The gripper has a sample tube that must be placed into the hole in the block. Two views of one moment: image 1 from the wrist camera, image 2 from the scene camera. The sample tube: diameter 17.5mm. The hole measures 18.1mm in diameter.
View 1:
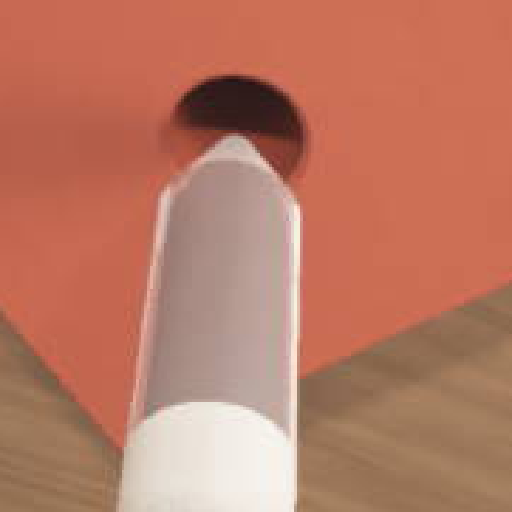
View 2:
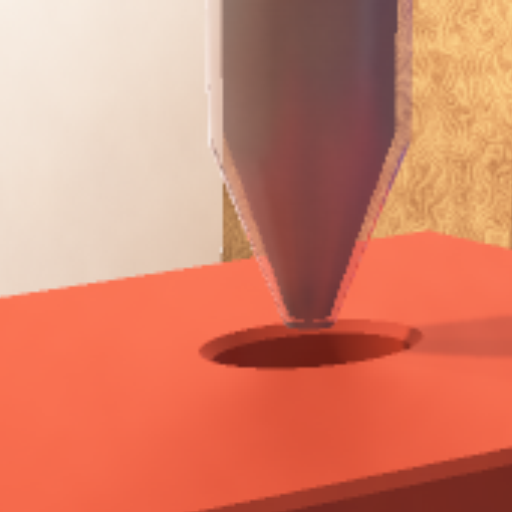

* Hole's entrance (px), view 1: x=235, y=143
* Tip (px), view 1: x=234, y=149
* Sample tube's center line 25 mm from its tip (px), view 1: x=225, y=265
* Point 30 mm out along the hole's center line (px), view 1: x=222, y=269
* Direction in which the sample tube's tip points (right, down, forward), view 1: [-0.02, -0.70, 0.71]
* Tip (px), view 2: x=309, y=324
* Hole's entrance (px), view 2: x=310, y=342
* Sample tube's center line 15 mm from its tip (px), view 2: x=309, y=150
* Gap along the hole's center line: 2 mm
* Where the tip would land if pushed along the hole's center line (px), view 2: x=310, y=342
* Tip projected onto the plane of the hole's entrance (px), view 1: x=235, y=143

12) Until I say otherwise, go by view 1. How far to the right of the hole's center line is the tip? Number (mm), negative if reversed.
0

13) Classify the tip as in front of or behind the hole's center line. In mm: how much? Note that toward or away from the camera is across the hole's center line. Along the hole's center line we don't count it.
0 mm

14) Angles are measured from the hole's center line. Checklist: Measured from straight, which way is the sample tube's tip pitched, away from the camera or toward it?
The tip is pitched 4° toward the camera.

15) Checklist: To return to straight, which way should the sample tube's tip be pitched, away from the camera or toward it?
The tip should be pitched 4° away from the camera.

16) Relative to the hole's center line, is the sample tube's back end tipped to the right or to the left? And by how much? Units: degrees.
1° right

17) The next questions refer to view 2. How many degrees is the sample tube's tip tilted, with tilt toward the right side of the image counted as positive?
-4°
